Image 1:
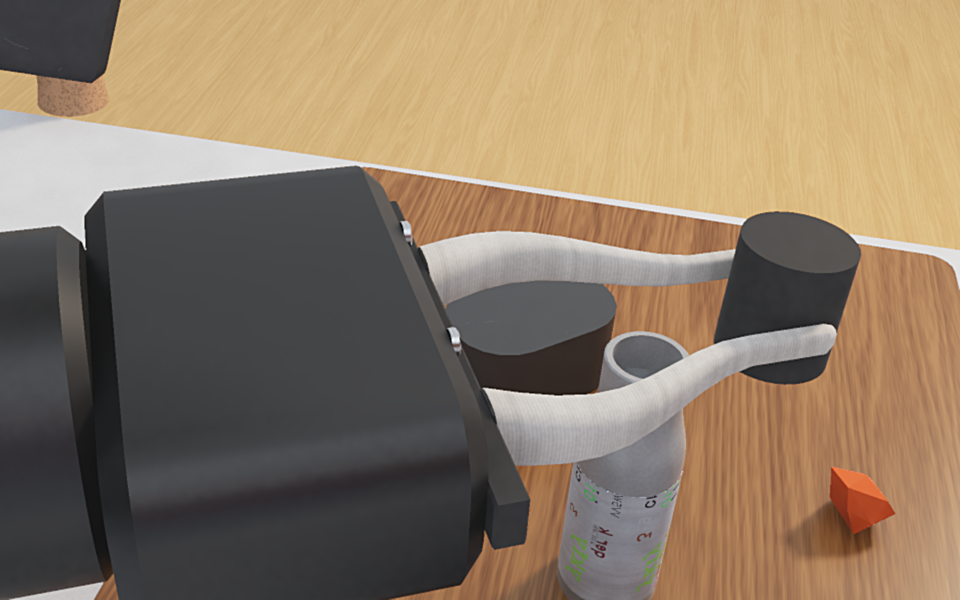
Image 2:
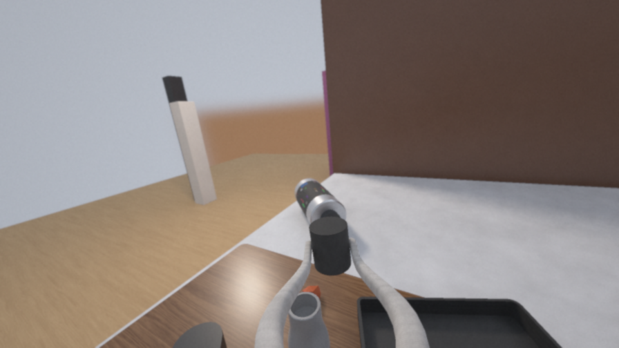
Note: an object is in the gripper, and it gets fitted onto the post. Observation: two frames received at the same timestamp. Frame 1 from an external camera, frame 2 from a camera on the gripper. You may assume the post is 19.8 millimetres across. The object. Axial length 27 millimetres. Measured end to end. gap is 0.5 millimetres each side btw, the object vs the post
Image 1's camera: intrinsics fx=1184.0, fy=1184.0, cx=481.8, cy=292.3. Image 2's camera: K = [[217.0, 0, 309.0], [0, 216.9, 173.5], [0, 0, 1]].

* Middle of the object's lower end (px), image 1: [769, 350]
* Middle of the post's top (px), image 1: [648, 357]
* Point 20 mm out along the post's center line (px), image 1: [661, 285]
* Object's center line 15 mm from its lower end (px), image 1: [786, 291]
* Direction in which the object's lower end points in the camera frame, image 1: [-0.09, 0.83, 0.55]
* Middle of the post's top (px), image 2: [303, 304]
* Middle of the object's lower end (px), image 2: [332, 263]
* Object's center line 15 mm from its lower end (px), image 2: [330, 242]
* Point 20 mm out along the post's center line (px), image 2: [300, 276]
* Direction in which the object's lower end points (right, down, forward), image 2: [0.13, 0.96, 0.23]
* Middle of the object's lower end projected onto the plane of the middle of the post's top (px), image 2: [334, 280]
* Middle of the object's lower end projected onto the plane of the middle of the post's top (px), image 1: [756, 400]

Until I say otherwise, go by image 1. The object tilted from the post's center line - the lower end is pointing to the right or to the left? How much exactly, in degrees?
1° left

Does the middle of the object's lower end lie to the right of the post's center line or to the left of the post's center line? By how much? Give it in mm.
25.0 mm right

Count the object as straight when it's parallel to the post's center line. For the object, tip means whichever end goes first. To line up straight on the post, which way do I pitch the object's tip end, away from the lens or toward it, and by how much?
Away from the lens, 3°

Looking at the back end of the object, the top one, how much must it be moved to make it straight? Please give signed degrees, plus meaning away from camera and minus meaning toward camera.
-3°

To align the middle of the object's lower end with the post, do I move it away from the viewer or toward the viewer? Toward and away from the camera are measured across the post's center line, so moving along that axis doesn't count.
Away

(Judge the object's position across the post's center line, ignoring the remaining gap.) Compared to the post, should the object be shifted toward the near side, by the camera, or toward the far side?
Toward the far side, 6.4 mm.

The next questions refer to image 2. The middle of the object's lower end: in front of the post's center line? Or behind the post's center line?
Behind

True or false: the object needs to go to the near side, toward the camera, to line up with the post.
True

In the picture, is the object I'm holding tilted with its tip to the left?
No

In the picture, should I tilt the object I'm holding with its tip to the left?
Yes
